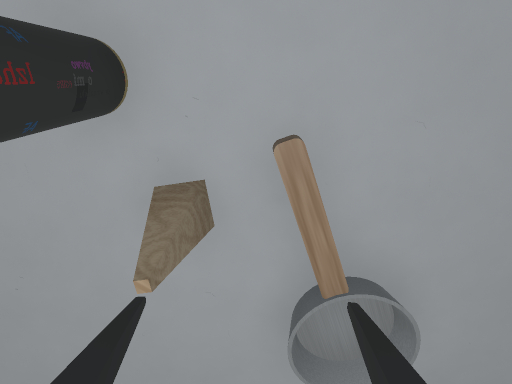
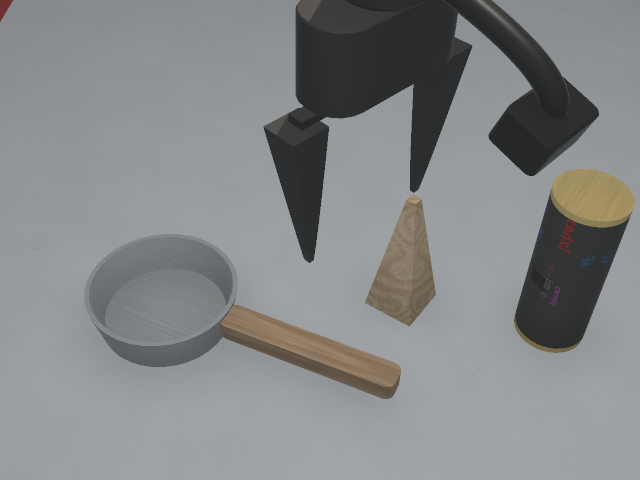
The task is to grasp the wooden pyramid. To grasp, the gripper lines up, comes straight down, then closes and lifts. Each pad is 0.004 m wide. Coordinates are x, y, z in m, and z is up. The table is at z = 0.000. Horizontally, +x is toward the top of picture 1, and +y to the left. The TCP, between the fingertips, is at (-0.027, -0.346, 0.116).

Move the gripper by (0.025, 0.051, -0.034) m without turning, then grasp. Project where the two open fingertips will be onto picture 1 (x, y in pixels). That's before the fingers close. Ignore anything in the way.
(67, 221) and (243, 226)

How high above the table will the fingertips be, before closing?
0.082 m

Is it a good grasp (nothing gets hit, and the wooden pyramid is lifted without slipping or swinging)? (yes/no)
no

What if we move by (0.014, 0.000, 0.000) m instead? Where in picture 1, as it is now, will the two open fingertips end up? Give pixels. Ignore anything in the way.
(142, 274) and (350, 280)

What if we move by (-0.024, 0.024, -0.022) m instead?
(120, 307) and (289, 312)

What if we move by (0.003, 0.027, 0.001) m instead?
(85, 296) and (291, 302)

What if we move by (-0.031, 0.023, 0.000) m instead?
(107, 350) and (296, 355)

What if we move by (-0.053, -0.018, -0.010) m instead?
(195, 365) and (365, 369)

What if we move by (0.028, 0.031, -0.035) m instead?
(103, 215) and (278, 220)

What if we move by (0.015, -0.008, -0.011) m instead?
(165, 259) and (359, 265)
